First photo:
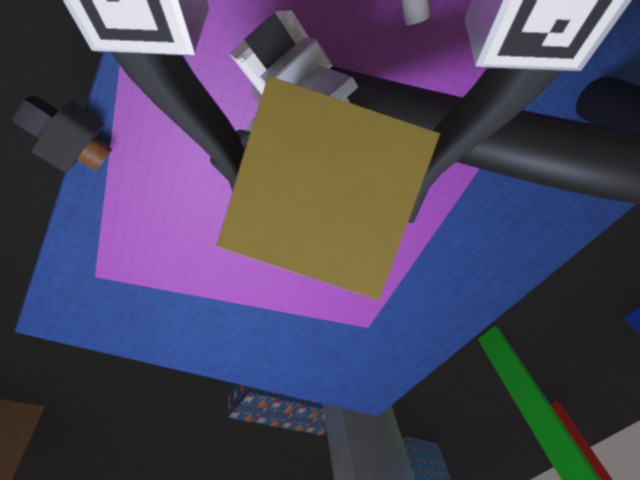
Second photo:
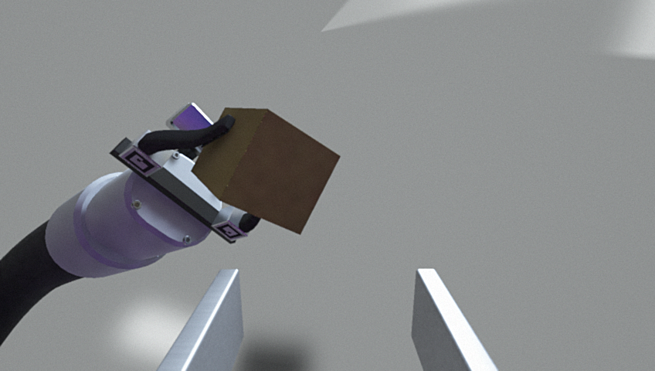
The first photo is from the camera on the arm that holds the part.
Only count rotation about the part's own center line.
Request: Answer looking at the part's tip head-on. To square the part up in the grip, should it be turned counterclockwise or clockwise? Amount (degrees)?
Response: 16° clockwise
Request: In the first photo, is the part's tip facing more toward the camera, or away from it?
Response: away
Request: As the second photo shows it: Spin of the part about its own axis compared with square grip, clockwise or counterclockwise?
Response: counterclockwise
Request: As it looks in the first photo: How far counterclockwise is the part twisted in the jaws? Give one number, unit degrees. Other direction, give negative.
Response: -16
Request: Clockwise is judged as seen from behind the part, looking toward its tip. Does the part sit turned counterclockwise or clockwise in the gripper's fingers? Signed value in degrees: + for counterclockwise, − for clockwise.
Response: -16
